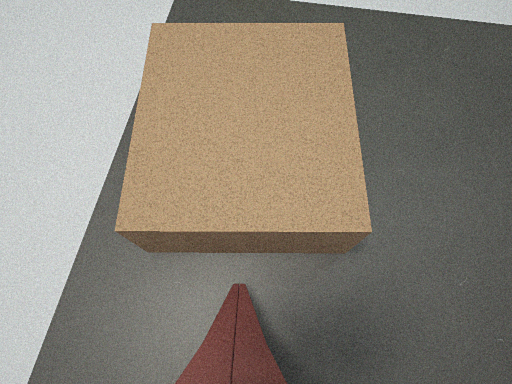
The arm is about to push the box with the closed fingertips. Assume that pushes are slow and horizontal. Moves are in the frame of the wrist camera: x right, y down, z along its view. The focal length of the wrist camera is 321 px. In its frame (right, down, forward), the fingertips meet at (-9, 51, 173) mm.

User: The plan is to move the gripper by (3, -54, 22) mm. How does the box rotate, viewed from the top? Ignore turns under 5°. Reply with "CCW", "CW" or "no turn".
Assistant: no turn
